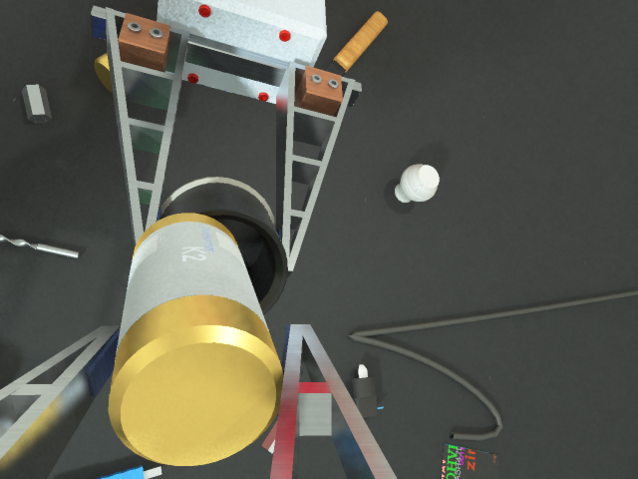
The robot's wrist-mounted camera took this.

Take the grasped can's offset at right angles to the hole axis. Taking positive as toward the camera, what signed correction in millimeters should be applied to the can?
-5.8 mm

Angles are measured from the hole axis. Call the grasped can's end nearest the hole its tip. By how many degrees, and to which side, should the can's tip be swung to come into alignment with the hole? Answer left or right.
2.8 degrees, right

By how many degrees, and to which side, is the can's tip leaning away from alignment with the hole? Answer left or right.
2.8 degrees, left

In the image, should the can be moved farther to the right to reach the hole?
Yes

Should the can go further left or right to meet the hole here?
right

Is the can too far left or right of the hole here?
left
